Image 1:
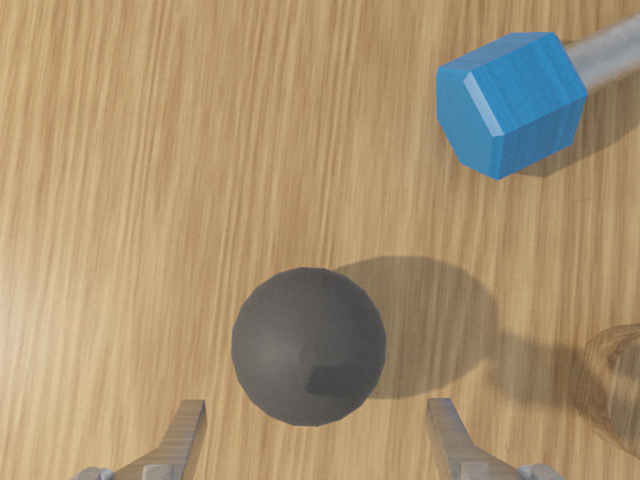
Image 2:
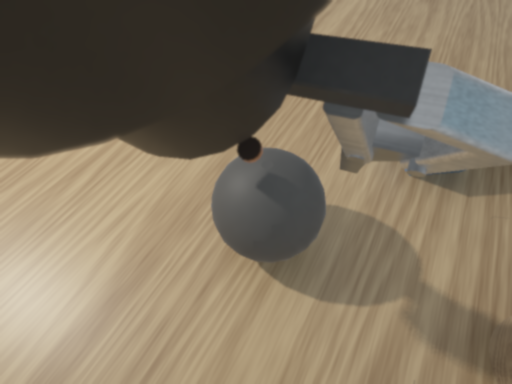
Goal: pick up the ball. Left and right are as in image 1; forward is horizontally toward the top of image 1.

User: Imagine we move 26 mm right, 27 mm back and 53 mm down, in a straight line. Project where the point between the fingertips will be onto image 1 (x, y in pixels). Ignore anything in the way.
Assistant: [383, 448]

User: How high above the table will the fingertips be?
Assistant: 36 mm

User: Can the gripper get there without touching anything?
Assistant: Yes.

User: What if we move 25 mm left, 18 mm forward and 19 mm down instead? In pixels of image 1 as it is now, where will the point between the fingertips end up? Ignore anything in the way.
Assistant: [239, 340]

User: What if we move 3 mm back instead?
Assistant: [316, 423]

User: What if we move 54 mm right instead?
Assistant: [506, 411]

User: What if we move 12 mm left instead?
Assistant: [273, 412]
